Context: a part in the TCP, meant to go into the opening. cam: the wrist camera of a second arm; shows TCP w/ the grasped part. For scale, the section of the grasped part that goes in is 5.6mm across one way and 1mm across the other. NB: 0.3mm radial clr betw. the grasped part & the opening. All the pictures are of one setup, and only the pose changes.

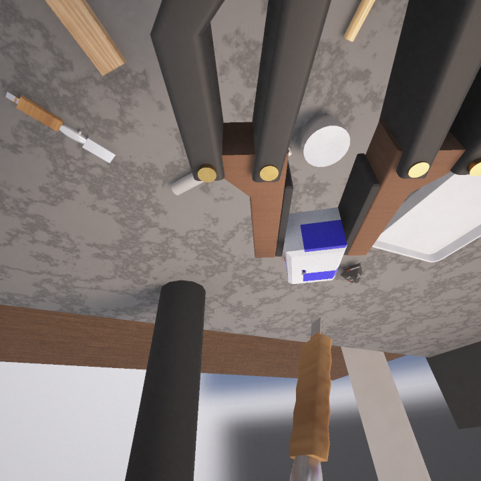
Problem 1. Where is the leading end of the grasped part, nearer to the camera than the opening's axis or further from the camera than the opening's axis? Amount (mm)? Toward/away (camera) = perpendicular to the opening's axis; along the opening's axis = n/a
0.0 mm
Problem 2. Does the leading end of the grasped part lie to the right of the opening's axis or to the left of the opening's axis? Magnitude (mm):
1.9 mm right
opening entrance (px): (303, 272)
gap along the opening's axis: 18.2 mm

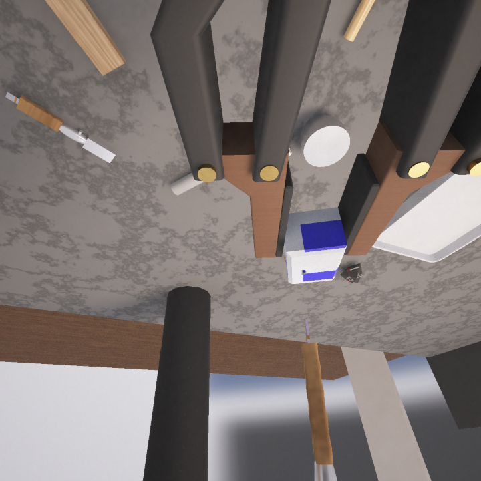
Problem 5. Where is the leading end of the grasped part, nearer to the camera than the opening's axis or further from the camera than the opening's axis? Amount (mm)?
0.6 mm further
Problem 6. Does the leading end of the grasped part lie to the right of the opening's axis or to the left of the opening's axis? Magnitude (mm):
2.0 mm left
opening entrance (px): (303, 272)
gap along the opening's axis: 17.5 mm

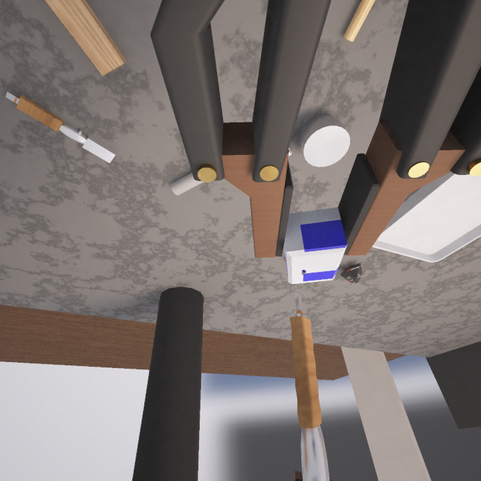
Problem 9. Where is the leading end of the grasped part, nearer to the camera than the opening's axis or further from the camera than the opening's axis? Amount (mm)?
1.2 mm nearer
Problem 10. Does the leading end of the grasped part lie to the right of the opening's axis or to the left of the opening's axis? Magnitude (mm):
3.3 mm left
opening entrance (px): (303, 272)
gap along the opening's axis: 9.0 mm

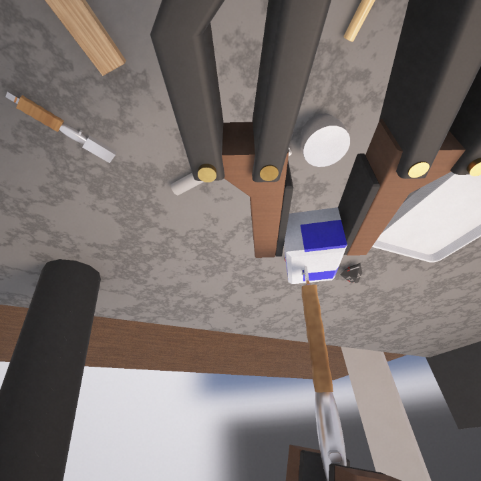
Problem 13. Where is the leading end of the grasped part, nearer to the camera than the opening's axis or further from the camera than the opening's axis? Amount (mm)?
5.3 mm nearer
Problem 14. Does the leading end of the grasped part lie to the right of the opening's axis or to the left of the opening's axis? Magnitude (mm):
0.9 mm right
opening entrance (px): (303, 272)
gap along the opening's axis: 0.2 mm

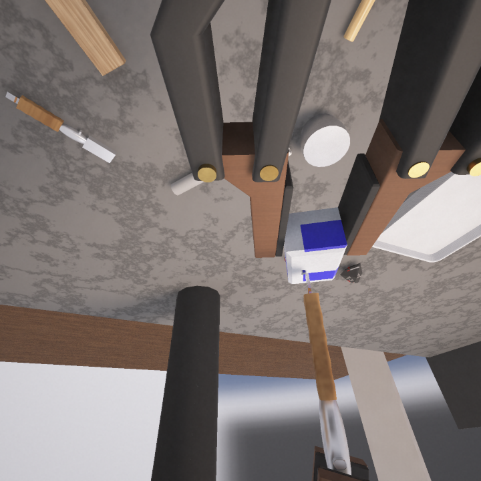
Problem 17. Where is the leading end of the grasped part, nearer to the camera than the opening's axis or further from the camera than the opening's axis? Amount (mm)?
3.2 mm nearer
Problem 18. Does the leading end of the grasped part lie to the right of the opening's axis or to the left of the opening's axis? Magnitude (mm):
1.0 mm right
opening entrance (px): (303, 272)
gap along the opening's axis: 2.2 mm

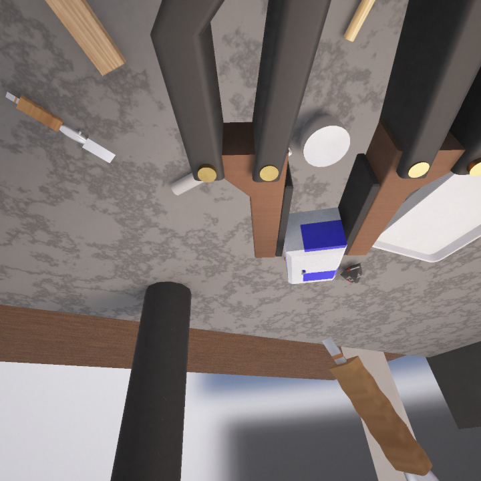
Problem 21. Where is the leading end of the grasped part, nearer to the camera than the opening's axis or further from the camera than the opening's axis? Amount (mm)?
2.6 mm nearer
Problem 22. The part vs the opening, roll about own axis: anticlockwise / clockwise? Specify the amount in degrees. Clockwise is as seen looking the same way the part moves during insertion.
26° clockwise
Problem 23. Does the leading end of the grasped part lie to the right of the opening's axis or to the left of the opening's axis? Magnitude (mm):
4.0 mm right
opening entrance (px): (303, 272)
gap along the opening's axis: 24.5 mm

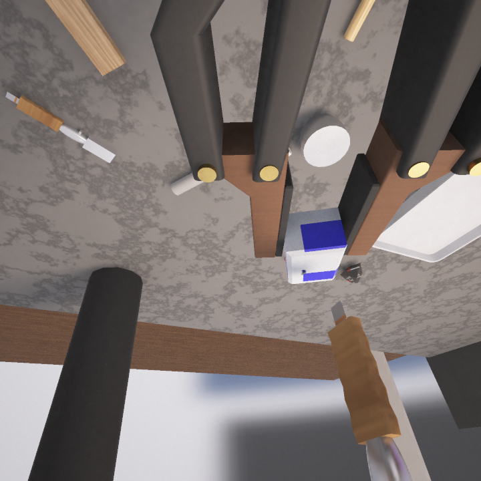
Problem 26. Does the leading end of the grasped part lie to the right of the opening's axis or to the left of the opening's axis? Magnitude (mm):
9.5 mm right
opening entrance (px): (303, 272)
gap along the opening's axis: 13.2 mm

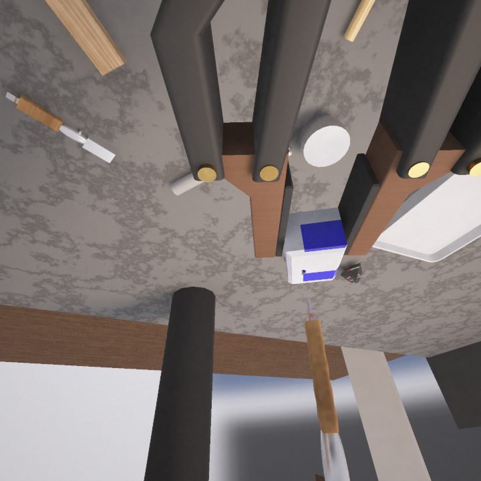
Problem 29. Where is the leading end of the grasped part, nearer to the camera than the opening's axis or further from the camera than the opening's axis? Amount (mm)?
0.0 mm
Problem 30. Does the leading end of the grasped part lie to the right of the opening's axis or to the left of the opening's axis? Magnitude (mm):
0.0 mm
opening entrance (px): (303, 272)
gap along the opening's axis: 10.4 mm
